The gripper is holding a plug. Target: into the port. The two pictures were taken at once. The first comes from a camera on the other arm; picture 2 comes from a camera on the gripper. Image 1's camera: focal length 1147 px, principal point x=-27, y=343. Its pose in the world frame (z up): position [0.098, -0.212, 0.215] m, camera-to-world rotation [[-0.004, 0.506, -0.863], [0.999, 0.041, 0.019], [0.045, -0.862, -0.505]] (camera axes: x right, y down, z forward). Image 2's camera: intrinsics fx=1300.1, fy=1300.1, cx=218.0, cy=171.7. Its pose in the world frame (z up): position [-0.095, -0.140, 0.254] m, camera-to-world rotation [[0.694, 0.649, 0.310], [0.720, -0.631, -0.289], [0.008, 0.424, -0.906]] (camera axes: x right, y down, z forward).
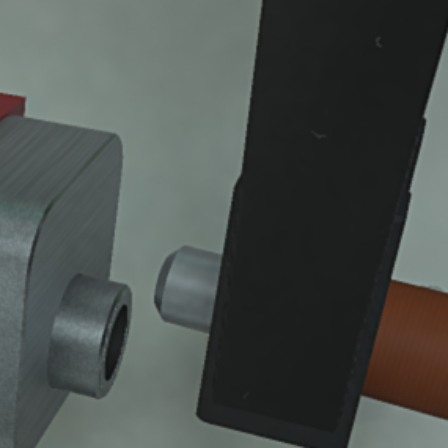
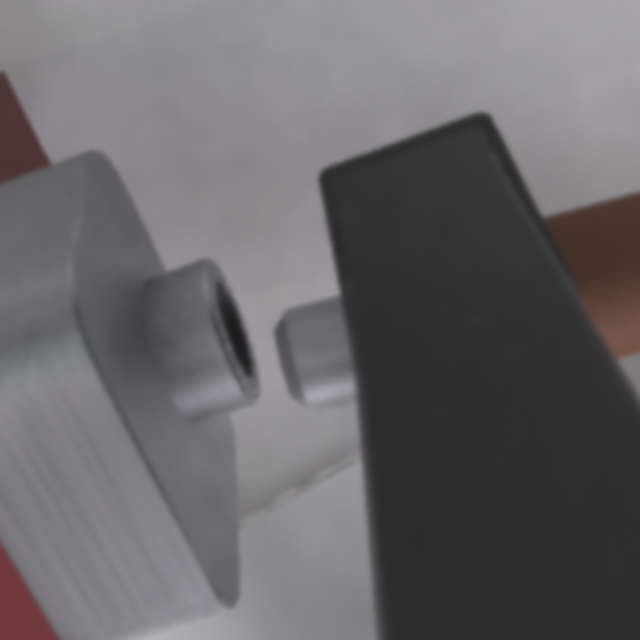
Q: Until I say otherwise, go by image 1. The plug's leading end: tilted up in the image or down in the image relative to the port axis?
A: up
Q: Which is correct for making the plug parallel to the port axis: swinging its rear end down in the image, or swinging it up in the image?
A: up
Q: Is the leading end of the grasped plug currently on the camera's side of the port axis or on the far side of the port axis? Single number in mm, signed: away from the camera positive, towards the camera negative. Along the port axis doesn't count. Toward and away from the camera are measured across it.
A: -4.6
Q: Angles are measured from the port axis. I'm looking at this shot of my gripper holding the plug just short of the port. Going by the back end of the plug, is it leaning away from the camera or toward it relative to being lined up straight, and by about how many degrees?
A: Toward the camera, 4.4°
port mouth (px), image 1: x=115, y=342
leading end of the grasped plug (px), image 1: x=164, y=280
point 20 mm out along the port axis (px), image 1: x=260, y=376
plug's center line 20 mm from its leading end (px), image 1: x=313, y=320
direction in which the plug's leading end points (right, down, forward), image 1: [-0.89, -0.28, 0.37]
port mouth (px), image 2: x=234, y=329
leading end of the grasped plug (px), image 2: x=283, y=364
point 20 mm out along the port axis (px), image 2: x=411, y=267
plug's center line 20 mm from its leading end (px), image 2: x=481, y=312
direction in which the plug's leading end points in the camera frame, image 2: [-0.96, 0.27, 0.11]
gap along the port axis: 5.3 mm
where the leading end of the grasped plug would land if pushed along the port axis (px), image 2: x=234, y=381
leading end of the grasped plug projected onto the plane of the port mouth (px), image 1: x=125, y=272
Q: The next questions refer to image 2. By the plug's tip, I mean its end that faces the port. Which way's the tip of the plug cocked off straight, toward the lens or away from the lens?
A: Toward
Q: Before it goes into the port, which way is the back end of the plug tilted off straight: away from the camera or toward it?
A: The back end is tilted 3.1° away from the camera.
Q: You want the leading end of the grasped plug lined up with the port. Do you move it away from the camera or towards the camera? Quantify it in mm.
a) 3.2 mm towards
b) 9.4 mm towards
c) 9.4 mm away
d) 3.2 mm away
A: c
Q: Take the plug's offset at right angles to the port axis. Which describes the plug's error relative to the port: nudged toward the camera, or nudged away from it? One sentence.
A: It's nudged toward the camera.
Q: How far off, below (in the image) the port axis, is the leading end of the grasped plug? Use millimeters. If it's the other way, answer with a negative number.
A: 5.1
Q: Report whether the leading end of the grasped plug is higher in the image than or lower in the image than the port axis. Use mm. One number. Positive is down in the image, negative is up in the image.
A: 5.1
